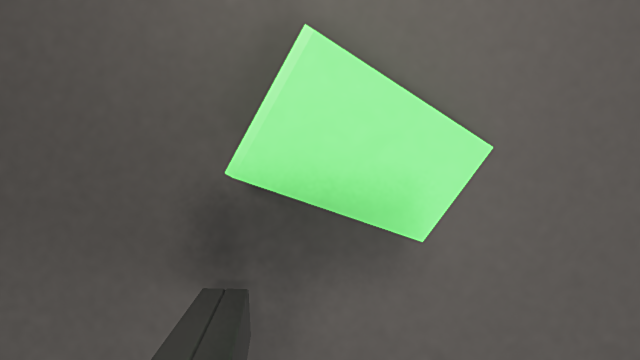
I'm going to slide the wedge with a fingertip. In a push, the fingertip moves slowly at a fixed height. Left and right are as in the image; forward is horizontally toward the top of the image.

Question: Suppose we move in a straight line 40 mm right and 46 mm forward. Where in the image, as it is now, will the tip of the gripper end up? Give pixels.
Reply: [375, 157]

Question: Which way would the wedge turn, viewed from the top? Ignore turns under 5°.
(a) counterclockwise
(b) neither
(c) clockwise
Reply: a
